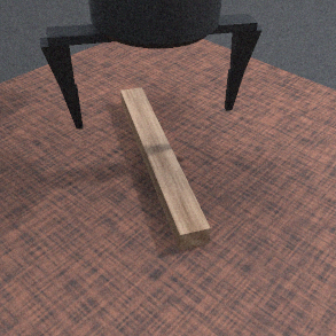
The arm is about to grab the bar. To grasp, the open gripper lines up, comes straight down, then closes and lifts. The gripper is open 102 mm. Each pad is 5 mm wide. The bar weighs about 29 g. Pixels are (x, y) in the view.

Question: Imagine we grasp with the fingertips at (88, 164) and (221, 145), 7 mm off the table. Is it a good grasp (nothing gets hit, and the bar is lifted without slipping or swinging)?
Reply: Yes
